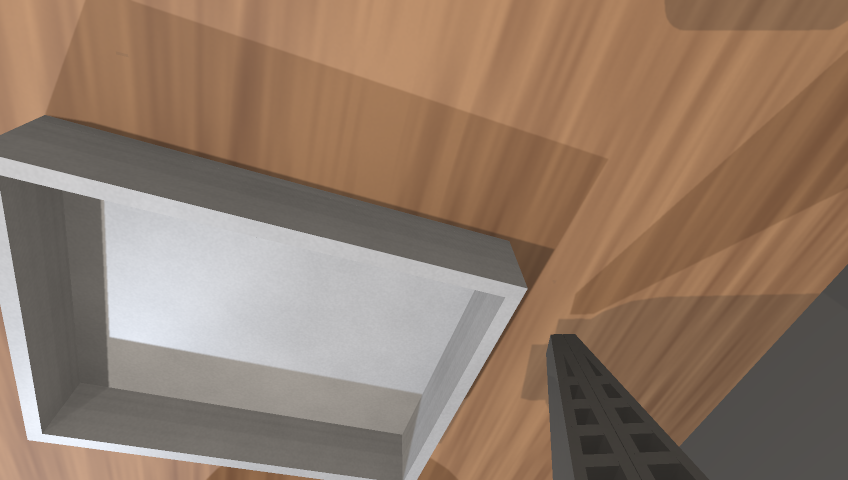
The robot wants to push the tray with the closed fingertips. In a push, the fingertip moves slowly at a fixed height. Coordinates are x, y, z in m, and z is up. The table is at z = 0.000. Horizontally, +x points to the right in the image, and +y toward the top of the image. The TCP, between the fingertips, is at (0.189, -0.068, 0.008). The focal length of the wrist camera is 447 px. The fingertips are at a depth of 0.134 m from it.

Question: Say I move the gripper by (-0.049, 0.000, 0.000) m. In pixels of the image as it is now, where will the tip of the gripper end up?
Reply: (397, 350)

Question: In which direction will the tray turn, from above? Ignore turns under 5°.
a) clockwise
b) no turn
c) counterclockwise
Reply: b

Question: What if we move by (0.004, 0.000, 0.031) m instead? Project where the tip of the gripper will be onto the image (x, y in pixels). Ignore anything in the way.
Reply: (617, 437)

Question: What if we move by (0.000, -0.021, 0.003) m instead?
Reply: (552, 399)
